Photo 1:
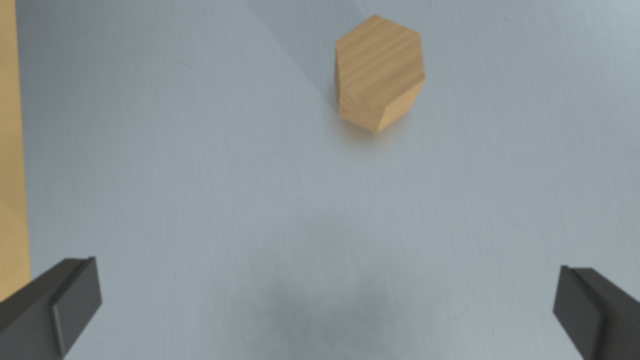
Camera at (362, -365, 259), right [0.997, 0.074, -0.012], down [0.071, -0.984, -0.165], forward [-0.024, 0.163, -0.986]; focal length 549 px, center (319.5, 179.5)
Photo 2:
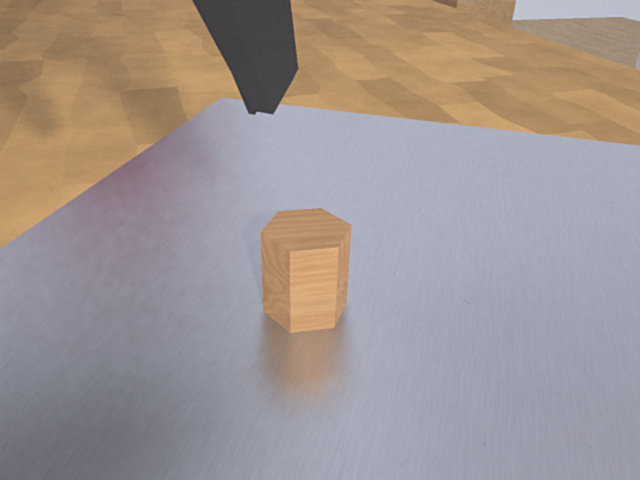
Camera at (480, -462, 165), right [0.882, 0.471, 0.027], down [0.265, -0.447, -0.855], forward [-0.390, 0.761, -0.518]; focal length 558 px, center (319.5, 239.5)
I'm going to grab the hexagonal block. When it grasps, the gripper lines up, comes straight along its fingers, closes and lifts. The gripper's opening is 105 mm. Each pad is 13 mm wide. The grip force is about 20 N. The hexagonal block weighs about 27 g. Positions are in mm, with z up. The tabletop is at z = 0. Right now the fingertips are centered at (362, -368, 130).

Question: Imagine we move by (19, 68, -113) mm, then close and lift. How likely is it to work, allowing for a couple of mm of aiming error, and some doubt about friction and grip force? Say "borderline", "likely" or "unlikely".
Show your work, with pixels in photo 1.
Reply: Open fingertips: (263, 127) and (495, 130)
Their height above the table: 17 mm
Way in: clear.
The fingers overlap it by 6 mm from their tips.
They only catch its edge, so the first finger pushes it aside.
Answer: unlikely

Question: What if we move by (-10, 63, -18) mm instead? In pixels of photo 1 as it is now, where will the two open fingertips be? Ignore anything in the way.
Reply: (122, 49) and (495, 54)

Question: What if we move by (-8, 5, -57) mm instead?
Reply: (147, 259) and (460, 265)

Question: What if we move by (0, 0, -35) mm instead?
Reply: (147, 278) and (506, 284)

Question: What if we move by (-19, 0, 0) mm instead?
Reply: (19, 273) and (472, 282)

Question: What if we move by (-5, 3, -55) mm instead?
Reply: (153, 267) and (470, 273)

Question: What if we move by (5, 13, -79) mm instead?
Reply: (203, 243) and (483, 248)

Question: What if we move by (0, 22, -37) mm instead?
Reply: (161, 205) and (506, 211)
